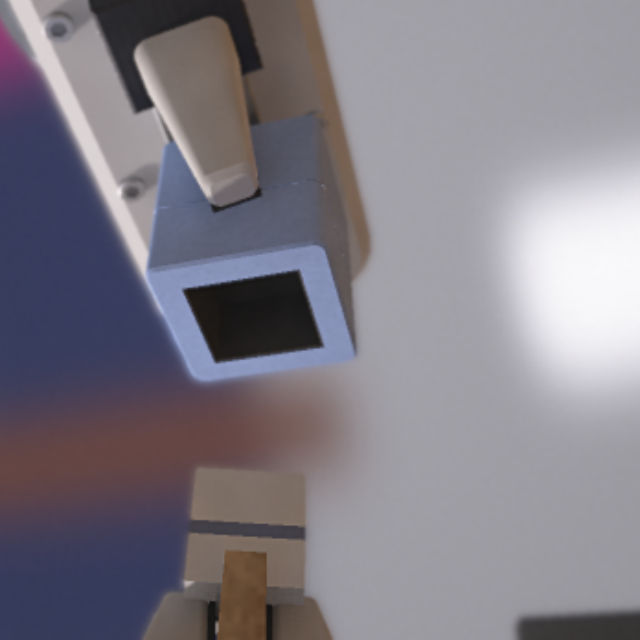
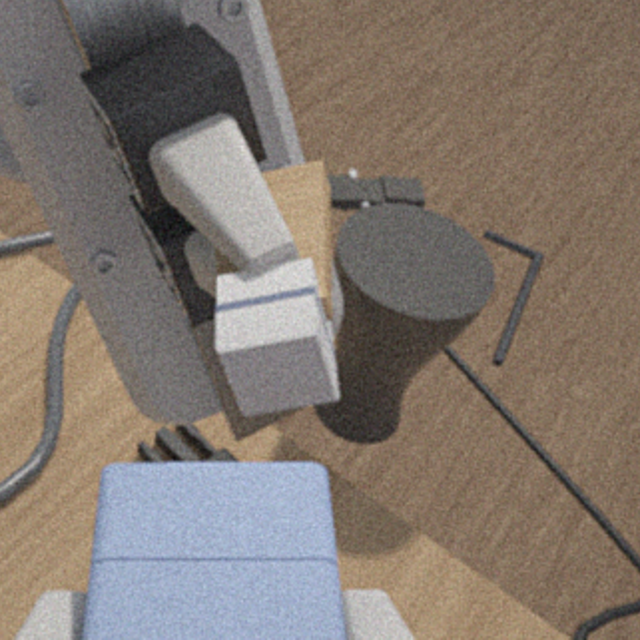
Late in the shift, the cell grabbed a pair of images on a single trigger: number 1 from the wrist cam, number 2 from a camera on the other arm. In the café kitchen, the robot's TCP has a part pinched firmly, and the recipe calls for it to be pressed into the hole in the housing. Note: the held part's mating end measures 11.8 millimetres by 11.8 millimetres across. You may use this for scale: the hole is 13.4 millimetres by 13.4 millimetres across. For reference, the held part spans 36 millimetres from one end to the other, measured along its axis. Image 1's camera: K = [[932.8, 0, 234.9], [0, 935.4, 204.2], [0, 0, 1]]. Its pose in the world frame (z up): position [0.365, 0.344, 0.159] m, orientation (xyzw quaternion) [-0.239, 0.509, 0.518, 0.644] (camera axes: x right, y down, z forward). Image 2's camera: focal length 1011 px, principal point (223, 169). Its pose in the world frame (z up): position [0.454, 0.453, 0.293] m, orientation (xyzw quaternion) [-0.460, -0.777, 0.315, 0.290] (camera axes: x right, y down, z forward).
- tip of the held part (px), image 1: (249, 497)
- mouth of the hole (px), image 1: (255, 319)
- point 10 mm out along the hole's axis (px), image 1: (253, 386)
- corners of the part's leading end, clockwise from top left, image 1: (198, 466), (303, 473), (297, 525), (200, 519)
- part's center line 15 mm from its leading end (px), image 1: (242, 635)
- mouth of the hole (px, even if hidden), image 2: (214, 531)
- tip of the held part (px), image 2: (278, 377)
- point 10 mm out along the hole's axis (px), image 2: (214, 452)
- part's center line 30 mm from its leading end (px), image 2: (271, 214)
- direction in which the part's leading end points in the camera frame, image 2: [-0.01, 0.59, -0.81]
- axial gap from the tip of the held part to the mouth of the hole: 19.0 mm
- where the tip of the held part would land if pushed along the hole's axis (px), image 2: (289, 517)
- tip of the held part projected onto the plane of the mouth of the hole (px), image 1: (252, 360)
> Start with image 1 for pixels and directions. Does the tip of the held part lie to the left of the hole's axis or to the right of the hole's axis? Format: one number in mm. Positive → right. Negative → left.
-0.2
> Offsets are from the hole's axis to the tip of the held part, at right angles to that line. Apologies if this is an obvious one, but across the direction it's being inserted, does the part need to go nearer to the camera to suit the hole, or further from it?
nearer
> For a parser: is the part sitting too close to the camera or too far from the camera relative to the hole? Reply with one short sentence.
It is too far from the camera.
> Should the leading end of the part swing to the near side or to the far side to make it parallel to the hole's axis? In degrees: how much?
far side, 1°
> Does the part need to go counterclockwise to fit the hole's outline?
Yes
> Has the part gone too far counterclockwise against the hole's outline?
No
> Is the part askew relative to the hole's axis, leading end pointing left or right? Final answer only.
right
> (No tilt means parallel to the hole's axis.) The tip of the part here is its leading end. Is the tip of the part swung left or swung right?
It's swung right.
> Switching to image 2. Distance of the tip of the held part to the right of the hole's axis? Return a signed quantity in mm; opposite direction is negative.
7.6
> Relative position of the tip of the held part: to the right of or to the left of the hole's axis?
right
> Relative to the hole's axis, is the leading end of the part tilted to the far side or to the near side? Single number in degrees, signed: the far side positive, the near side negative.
2
